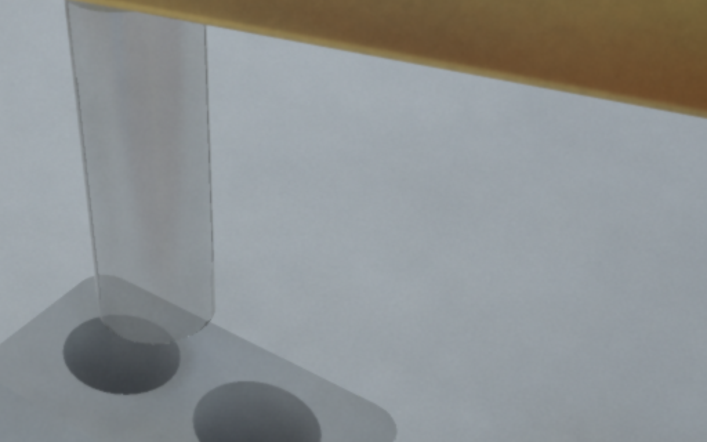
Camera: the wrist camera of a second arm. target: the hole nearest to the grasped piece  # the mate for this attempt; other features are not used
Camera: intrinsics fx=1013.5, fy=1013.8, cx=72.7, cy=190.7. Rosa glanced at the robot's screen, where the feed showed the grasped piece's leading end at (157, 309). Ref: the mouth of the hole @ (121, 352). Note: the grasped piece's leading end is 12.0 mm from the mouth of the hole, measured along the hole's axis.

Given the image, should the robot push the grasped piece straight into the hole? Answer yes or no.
No. Swing the grasped piece's rear end 7° right, pivoting on its tip. Shift the grasped piece 5.5 mm left and 1.8 mm away from the camera. Then slide it straight in.
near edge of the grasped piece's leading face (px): (155, 344)
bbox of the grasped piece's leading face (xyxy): [104, 278, 210, 344]
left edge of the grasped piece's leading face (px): (104, 310)
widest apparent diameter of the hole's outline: 117 px
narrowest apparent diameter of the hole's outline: 79 px
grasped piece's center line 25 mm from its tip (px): (148, 184)
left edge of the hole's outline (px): (63, 347)
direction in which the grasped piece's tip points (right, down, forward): [0.10, 0.85, 0.52]
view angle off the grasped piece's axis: 51°
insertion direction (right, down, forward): [-0.02, 0.84, 0.55]
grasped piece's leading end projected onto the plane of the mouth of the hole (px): (152, 362)
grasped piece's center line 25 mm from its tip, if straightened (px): (168, 185)
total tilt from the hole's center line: 7°
